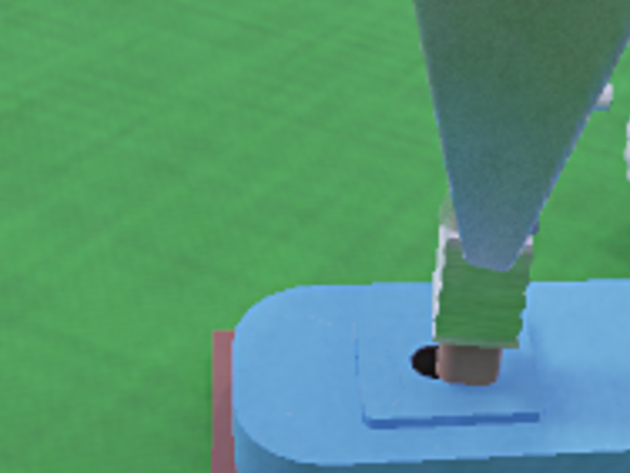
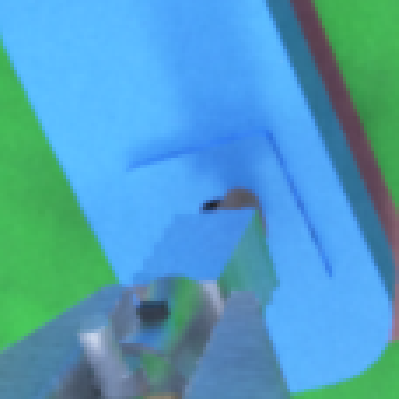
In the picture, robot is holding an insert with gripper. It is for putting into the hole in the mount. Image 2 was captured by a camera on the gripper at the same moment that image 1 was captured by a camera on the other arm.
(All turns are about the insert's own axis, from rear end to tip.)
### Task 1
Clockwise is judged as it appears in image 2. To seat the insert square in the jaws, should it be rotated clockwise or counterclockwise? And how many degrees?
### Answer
clockwise, 10.9°
